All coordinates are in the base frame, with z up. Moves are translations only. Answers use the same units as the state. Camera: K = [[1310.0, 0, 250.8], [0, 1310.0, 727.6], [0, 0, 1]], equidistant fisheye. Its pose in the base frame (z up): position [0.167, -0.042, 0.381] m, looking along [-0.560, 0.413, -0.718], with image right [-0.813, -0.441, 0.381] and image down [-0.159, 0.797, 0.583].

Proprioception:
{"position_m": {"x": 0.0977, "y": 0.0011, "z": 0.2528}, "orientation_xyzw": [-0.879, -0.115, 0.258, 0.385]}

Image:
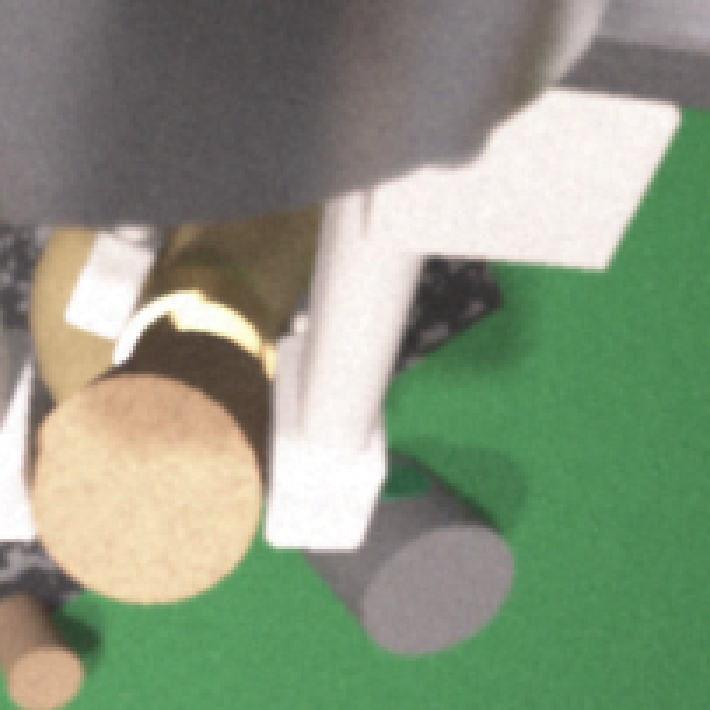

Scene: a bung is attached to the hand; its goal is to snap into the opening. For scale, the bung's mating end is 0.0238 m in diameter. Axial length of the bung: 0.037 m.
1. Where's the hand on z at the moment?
0.2528

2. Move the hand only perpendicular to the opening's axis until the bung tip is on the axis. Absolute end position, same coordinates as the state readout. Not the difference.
{"x": 0.0958, "y": 0.0062, "z": 0.2537}

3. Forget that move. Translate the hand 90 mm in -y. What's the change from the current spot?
{"x": 0.0000, "y": -0.0900, "z": 0.0000}
